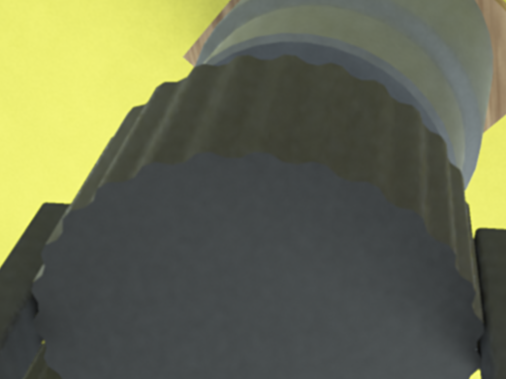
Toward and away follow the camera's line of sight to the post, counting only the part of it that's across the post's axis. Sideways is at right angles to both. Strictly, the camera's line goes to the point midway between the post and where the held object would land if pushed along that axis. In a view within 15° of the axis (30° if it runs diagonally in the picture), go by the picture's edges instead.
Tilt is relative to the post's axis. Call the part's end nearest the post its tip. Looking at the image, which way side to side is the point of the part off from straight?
Left
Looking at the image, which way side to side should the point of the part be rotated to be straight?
Right
